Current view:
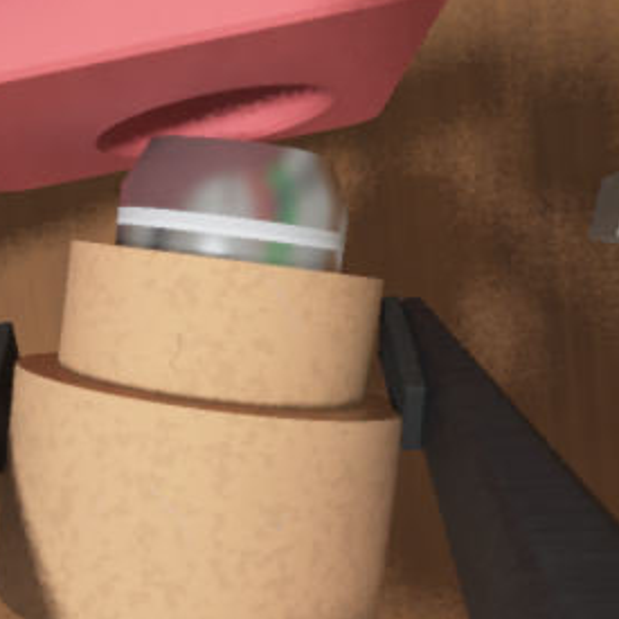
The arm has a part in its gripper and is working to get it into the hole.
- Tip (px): (241, 150)
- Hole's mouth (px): (214, 123)
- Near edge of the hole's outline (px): (207, 95)
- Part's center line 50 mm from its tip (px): (186, 570)
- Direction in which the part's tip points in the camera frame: [0.12, -0.99, -0.11]
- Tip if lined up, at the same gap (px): (222, 165)
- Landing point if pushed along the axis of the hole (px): (232, 106)

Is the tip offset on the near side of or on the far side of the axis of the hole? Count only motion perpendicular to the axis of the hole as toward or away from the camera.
Near side

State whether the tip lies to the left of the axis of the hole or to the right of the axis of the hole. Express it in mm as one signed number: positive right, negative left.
3

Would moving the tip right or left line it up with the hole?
Left

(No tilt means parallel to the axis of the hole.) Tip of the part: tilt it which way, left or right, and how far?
18° to the left

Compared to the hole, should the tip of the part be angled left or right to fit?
Left.

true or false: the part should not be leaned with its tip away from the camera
false

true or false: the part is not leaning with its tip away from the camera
true
